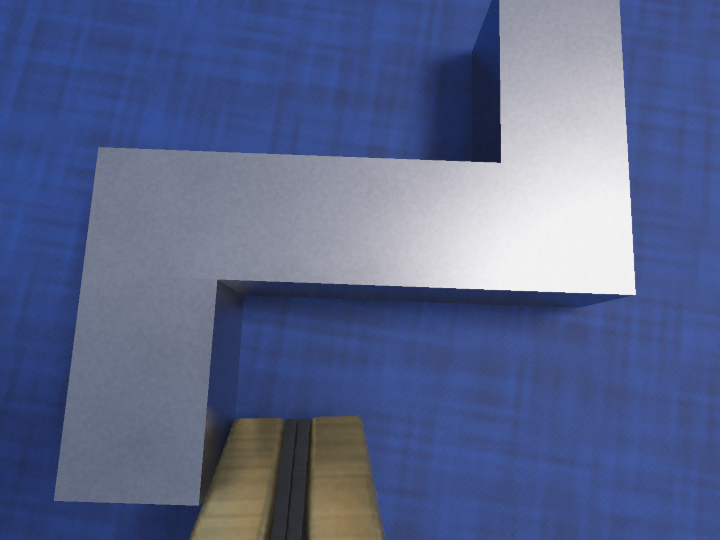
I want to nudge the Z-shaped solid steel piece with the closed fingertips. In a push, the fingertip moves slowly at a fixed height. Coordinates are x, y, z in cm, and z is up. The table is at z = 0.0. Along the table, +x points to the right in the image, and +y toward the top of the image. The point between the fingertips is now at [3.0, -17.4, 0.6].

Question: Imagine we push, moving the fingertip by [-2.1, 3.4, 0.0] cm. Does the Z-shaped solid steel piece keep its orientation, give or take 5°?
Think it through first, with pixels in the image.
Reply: The push goes from [300, 443] to [200, 264].
In the image, it goes mostly up.
The center of mass is at [361, 235]. Projected to the push's height, it's at [360, 241].
The push's line passes left of the center of mass.
Pushing up, left of the center of mass, turns it clockwise.
Answer: No.
